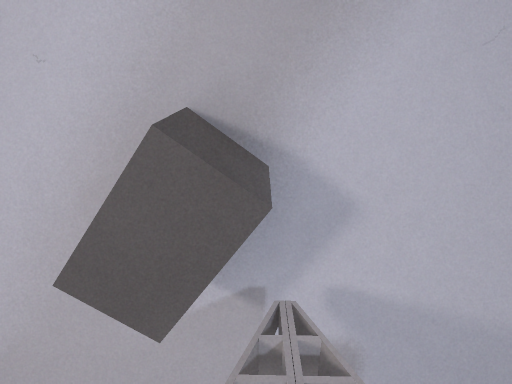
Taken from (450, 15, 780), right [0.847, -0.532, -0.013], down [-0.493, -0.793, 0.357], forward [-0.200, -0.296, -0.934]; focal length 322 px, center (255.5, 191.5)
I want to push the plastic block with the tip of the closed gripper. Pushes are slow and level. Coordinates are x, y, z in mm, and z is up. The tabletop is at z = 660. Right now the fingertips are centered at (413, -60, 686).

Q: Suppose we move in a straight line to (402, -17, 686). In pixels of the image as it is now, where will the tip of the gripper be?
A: (188, 238)

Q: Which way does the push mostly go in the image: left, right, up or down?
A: left

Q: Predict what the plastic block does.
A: It slides along with almost no turn.

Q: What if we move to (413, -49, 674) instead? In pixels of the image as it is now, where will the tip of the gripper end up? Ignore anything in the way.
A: (267, 270)

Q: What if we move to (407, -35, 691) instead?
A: (230, 281)
